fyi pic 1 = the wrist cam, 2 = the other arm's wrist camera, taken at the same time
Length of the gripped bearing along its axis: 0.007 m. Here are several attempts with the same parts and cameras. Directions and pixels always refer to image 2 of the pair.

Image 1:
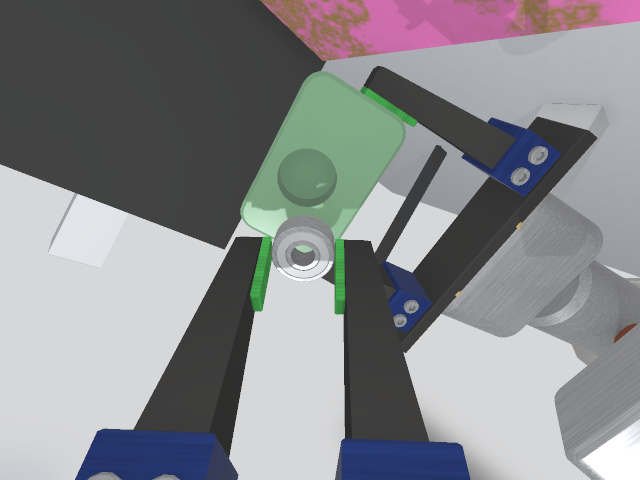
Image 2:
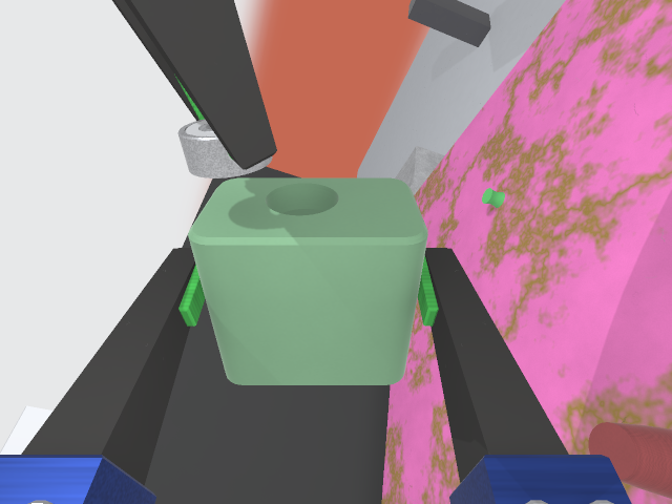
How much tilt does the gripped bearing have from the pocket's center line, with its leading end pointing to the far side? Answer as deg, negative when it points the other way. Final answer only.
-1
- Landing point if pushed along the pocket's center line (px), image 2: [239, 212]
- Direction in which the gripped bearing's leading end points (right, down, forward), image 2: [0.05, 0.83, 0.56]

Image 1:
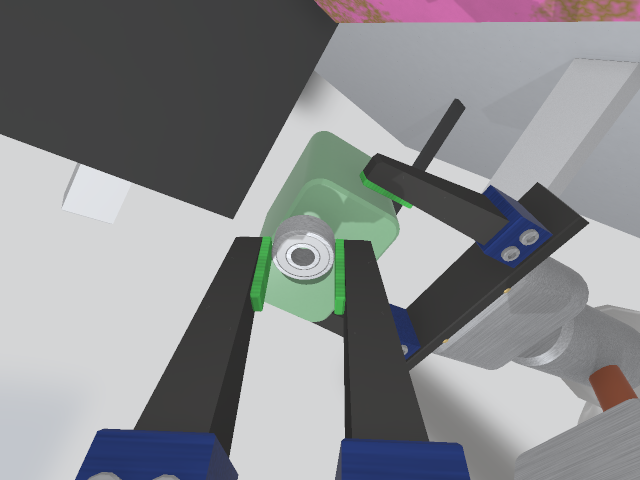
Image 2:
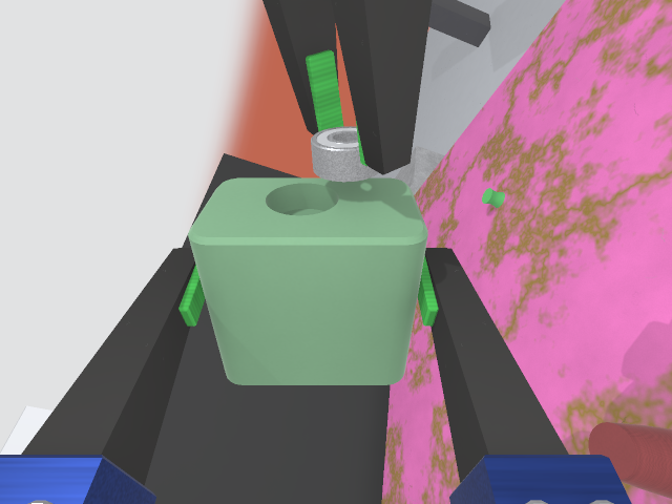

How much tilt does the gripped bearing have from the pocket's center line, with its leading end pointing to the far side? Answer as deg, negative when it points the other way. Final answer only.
+1
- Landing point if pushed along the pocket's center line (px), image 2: [347, 187]
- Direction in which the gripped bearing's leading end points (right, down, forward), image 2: [0.04, 0.81, 0.58]
